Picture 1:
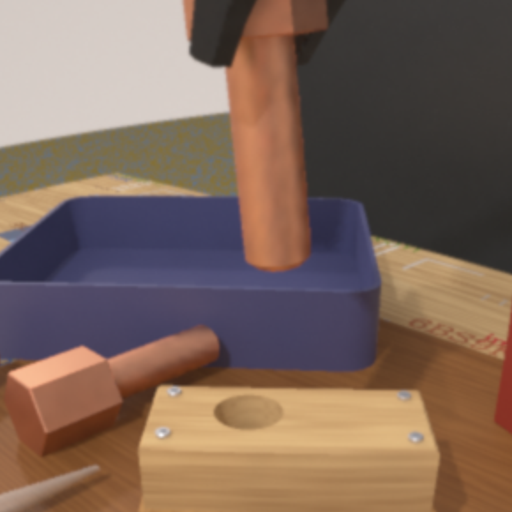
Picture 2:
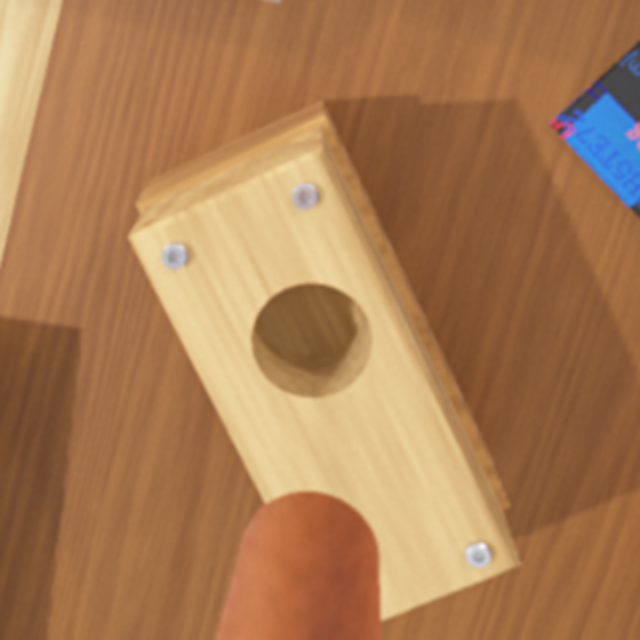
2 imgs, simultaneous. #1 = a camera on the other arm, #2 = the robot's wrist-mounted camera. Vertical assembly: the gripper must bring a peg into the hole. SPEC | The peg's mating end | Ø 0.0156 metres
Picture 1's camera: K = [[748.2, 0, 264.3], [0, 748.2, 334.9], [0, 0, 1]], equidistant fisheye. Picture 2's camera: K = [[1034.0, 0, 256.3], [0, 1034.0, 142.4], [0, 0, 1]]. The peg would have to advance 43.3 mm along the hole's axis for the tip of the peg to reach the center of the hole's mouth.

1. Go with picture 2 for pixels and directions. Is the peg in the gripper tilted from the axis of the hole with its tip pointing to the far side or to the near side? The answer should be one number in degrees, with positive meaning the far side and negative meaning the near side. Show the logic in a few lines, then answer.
If it were straight, the peg would be seen about 32° from end-on
It's seen about 27° from end-on
Its rear end leans 32 - 27 = 5° to the near side, so its tip points to the far side
Answer: +5
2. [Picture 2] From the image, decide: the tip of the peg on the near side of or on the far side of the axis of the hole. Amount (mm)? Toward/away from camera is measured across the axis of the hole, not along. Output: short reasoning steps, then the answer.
Picture 2: tip at (311, 549), hole at (311, 341)
Picture 1: tip at (278, 262), hole at (248, 411)
Let g be the gap along the axis, d the offset away from picture 2's camera, and s the offset to the right in picture 2
s ≈ -0.7 mm
In picture 2 it looks 23.3 mm out along the axis: 0.36 g + 0.93 d + 0.01 s = 23.3
In picture 1 it looks 35.3 mm out along the axis: 0.87 g - 0.23 d + 0.45 s = 35.3
Solving: g = 43.1 mm, d = 8.4 mm
Answer: 8.4 mm to the far side
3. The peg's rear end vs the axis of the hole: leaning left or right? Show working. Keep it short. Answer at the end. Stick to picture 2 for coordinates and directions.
Tip at (311, 549)
10 mm back along its center line: (305, 596)
If it were straight, that would be at (312, 603)
The difference has a component of 6.4 px left
At about 9.58 px/mm, that's 6.4 / 9.58 = 0.7 mm
Its rear end leans asin(0.7 / 10) = 4° that way, so its tip points right
Answer: Left
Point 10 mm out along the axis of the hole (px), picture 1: (248, 378)
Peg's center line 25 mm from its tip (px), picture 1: (269, 159)
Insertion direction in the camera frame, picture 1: [-0.01, 0.91, 0.41]
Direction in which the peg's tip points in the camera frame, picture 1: [0.09, 0.90, 0.43]
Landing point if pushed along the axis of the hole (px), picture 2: (308, 392)
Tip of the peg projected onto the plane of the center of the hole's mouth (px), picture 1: (276, 419)
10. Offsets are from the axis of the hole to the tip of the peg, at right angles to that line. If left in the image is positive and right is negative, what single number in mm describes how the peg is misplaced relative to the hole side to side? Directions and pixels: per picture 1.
-7.3 mm
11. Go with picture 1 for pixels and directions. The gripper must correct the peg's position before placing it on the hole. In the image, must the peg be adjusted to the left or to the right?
To the left
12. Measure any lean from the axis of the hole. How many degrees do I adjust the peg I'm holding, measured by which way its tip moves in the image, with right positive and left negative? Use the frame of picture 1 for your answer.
-6°
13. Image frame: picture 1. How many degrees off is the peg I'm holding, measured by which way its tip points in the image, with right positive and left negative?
6°
